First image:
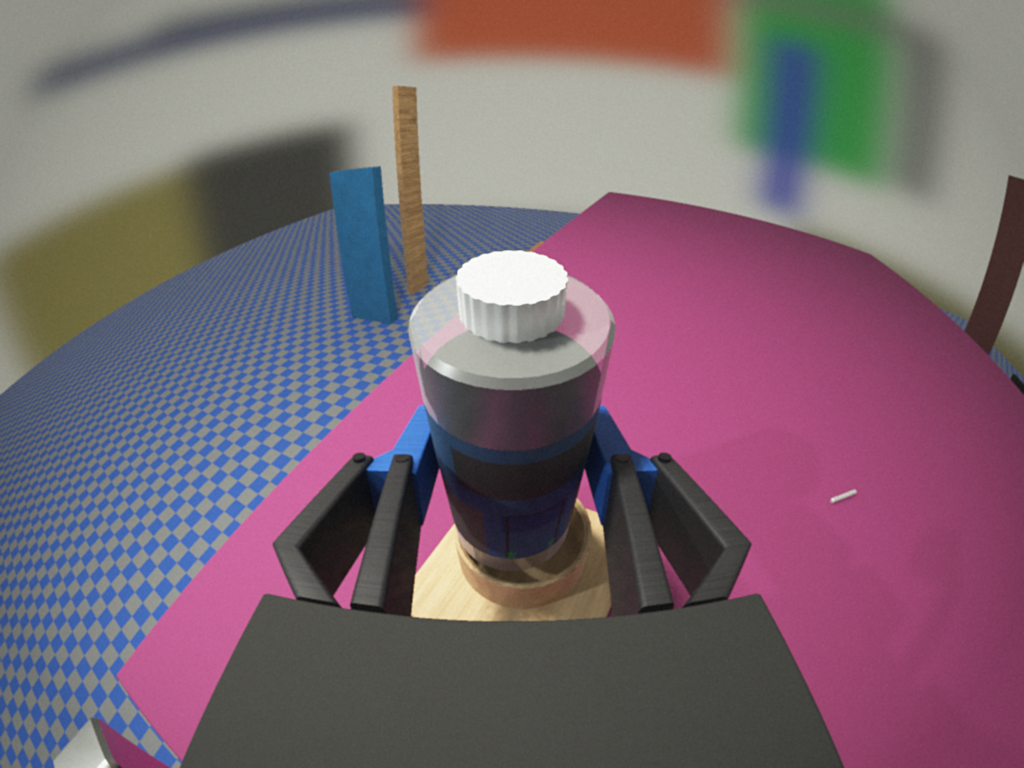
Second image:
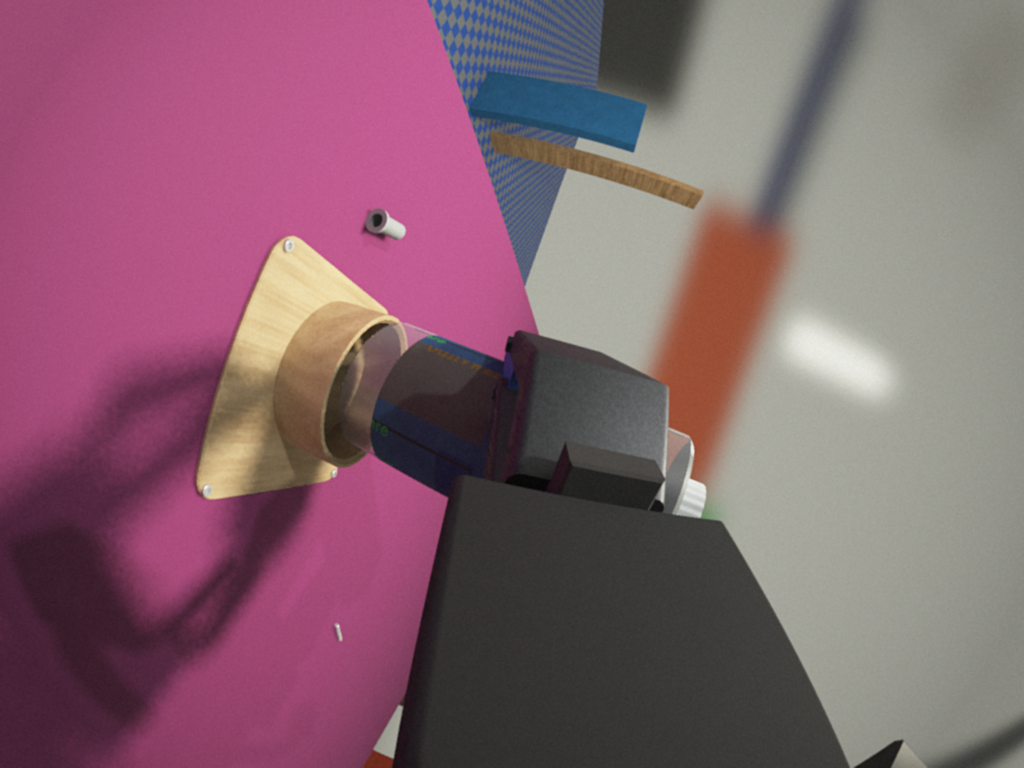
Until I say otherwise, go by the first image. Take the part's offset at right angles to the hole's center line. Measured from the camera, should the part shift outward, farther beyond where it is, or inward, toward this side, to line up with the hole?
Inward
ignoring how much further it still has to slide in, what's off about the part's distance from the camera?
it's too far
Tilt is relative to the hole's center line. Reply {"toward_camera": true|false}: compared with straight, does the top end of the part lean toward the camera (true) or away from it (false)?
{"toward_camera": true}
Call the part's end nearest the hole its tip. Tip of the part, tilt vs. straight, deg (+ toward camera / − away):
-9°
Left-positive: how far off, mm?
6 mm
